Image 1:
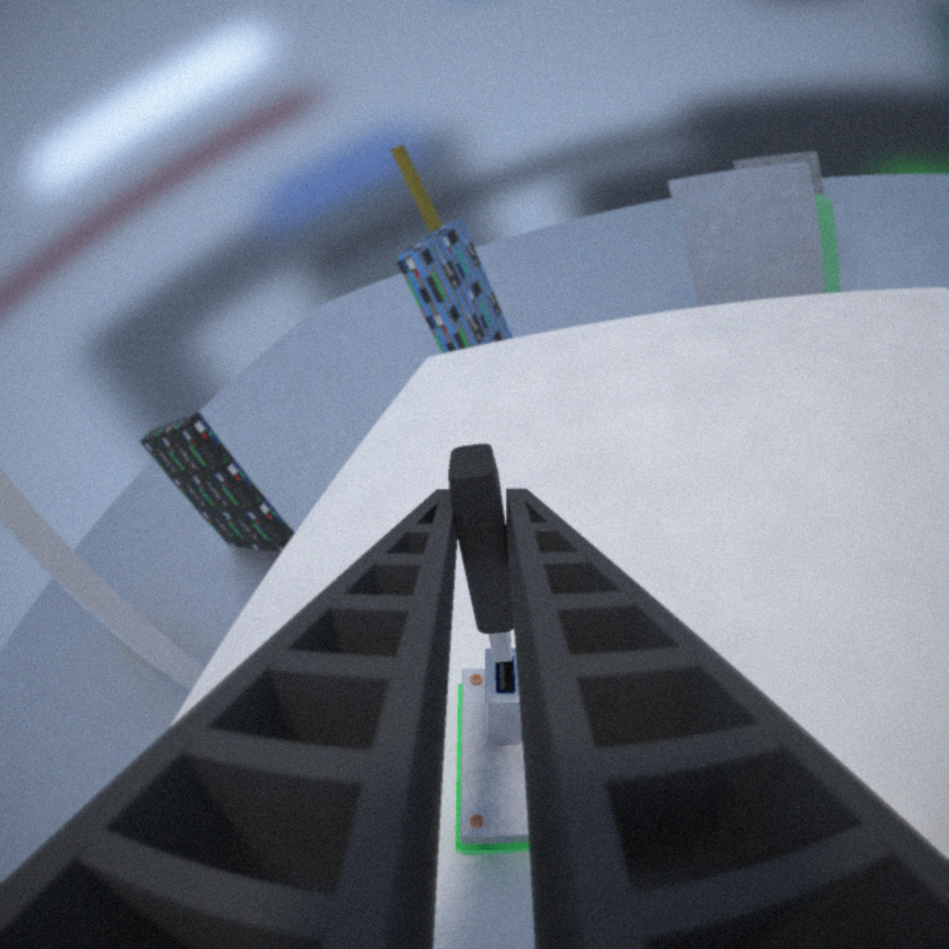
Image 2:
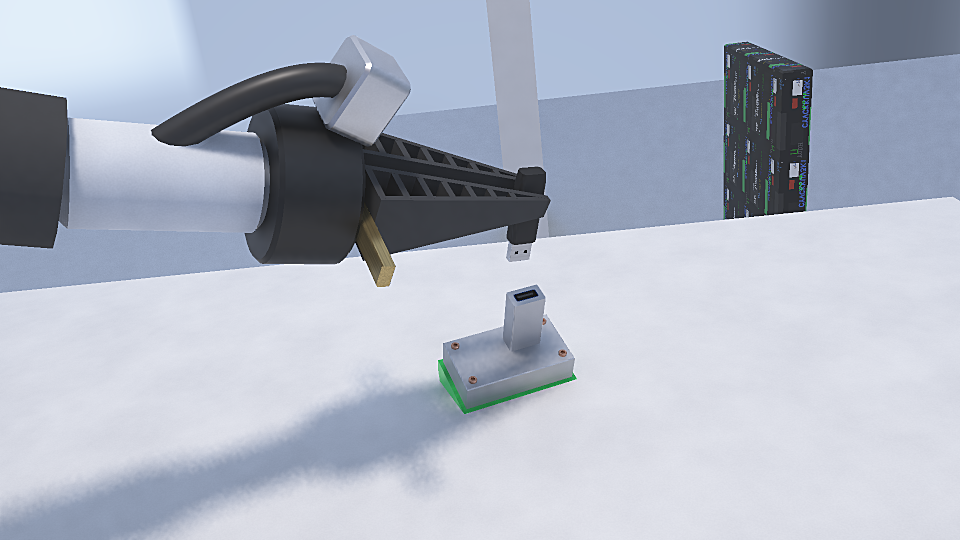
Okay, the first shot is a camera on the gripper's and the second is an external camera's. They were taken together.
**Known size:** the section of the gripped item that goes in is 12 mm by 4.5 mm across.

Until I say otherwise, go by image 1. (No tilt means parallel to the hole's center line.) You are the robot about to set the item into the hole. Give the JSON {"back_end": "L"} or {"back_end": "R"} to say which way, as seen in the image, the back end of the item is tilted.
{"back_end": "L"}
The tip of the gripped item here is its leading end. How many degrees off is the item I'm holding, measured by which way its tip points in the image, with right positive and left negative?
8°
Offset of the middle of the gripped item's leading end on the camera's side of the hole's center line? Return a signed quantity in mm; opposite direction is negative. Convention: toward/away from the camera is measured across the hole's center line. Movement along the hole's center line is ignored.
6.5
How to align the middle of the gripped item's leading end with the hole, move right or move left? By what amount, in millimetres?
1.2 mm right
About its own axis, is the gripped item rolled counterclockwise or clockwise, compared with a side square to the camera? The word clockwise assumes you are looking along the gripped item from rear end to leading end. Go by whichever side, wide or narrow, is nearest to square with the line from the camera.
clockwise
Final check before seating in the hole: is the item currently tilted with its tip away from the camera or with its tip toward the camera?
It is tilted with its tip 7° toward the camera.
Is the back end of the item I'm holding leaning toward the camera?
No.
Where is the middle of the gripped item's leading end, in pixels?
[502, 643]
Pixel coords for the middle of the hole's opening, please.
[505, 674]
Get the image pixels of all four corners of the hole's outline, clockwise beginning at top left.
[495, 657], [512, 656], [514, 692], [497, 692]
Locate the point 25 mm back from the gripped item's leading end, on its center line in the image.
[489, 570]
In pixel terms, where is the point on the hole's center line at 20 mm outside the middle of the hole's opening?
[507, 639]
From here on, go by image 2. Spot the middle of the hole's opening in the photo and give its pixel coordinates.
[526, 295]
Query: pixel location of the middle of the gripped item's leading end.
[517, 258]
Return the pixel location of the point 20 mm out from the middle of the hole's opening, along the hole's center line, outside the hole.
[528, 269]
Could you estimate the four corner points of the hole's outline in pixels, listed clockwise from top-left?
[513, 295], [534, 289], [538, 295], [517, 301]
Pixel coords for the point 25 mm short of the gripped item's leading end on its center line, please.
[524, 218]
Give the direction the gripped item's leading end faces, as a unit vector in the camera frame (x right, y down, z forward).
[-0.11, 0.84, 0.54]
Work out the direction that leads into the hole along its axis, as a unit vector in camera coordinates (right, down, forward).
[-0.04, 0.73, 0.68]
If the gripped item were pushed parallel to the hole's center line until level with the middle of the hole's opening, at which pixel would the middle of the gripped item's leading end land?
[514, 296]
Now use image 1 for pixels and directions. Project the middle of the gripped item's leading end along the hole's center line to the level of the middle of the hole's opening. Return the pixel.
[499, 692]
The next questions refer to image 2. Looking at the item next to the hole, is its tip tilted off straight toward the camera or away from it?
Its tip is tilted off toward the camera.
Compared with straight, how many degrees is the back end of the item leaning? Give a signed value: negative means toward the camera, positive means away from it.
+10°
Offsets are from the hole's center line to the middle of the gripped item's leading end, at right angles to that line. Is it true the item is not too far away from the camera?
Yes
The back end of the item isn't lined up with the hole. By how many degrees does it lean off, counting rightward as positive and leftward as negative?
+4°
